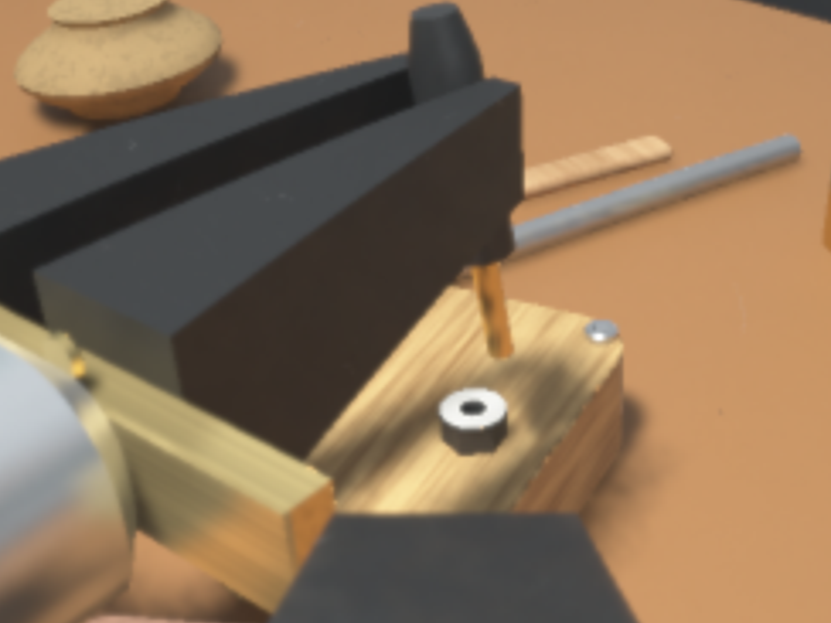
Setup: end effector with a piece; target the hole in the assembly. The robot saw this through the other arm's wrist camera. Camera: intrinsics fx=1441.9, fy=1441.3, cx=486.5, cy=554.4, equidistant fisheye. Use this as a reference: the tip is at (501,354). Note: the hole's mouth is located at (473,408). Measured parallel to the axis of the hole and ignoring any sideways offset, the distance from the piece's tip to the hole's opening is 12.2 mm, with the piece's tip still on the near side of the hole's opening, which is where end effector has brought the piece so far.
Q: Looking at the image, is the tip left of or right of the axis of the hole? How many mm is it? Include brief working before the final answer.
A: Tip at (501,354), hole at (473,408)
Gap along the axis ≈ 12.2 mm
Pushed straight in, it lands at (504,419)
Its miss has a component of 30.7 px right
Scale that way ≈ 6.39 px/mm
Offset = 30.7 / 6.39 = 4.8 mm
=> right, 4.8 mm
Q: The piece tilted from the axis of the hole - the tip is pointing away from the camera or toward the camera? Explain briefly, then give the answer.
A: If it were straight, the piece would be seen about 56° from end-on
It's seen about 58° from end-on
Its upper end leans 58 - 56 = 2° away from the camera, so its tip points toward the camera
=> toward
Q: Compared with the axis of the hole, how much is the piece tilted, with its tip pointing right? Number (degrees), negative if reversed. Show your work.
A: Tip at (501,354)
50 mm back along its center line: (440,44)
If it were straight, that would be at (489,43)
The difference has a component of 48.6 px left
At about 7.54 px/mm, that's 48.6 / 7.54 = 6.4 mm
Its upper end leans asin(6.4 / 50) = 7° that way, so its tip points right
=> 7
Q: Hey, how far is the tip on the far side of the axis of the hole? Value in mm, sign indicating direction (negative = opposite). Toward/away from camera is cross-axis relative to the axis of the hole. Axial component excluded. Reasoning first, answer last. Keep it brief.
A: Tip at (501,354), hole at (473,408)
Gap along the axis ≈ 12.2 mm
Pushed straight in, it lands at (504,419)
Its miss has a component of 12.8 px toward the camera
Scale that way ≈ 3.75 px/mm
Offset = 12.8 / 3.75 = 3.4 mm
=> -3.4
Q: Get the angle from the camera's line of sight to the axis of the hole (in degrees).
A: 54 degrees
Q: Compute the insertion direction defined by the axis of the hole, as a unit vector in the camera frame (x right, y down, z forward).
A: [0.04, 0.75, 0.66]
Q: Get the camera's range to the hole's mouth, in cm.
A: 22.7 cm
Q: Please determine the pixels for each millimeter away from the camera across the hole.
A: 3.7
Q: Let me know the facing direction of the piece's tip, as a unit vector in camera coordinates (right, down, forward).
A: [0.17, 0.76, 0.63]
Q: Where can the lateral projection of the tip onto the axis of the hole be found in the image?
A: (469,343)
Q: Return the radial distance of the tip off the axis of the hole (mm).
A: 5.9 mm
